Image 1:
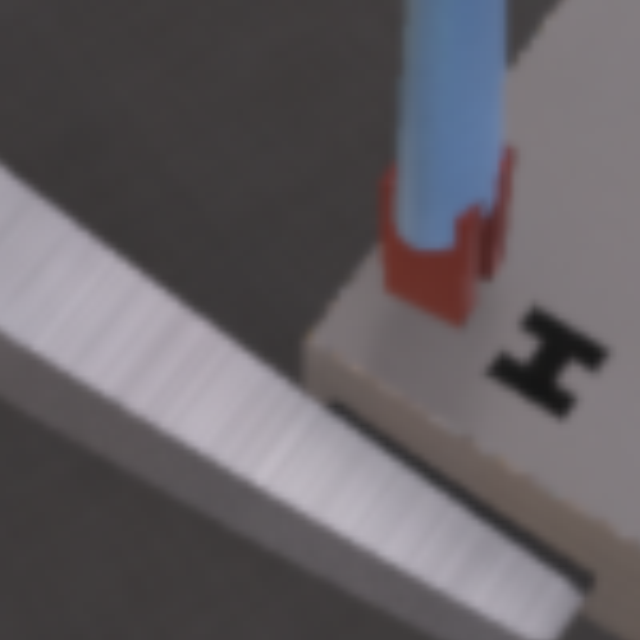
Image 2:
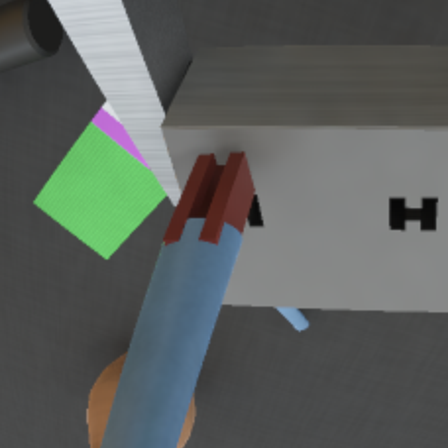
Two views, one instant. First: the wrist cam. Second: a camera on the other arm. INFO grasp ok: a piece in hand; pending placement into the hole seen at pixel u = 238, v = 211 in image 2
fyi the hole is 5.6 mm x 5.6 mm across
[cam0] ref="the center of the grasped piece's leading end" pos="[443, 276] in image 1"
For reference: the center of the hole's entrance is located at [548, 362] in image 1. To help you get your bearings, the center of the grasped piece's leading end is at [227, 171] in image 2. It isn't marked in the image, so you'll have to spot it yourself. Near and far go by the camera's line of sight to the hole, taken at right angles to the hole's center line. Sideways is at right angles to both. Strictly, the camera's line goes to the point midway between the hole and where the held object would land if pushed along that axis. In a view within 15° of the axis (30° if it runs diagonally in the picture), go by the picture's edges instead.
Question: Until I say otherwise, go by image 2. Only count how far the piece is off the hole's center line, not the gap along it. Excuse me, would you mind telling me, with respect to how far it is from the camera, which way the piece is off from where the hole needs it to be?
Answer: Too near the camera

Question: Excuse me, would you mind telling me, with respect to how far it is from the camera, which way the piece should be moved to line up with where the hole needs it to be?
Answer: Farther from the camera

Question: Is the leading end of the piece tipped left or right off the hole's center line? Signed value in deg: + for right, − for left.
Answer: 1

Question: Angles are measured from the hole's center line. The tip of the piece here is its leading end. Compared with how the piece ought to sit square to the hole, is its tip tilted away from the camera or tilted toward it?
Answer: Away from the camera

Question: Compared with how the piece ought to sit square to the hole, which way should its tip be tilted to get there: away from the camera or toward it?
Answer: Toward it

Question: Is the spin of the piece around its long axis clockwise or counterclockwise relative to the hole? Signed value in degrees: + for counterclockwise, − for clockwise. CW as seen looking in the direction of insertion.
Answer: 4
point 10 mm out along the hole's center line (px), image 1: [569, 294]
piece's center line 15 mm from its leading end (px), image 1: [449, 152]
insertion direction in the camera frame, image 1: [-0.02, 0.59, 0.81]
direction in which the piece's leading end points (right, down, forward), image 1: [0.03, 0.62, 0.79]
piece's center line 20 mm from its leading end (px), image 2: [179, 310]
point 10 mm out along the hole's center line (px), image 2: [221, 274]
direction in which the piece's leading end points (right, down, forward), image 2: [0.06, -0.67, 0.74]
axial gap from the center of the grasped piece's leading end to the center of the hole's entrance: 1.7 mm
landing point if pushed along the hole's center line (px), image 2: [230, 161]
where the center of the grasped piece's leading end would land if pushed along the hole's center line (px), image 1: [441, 288]
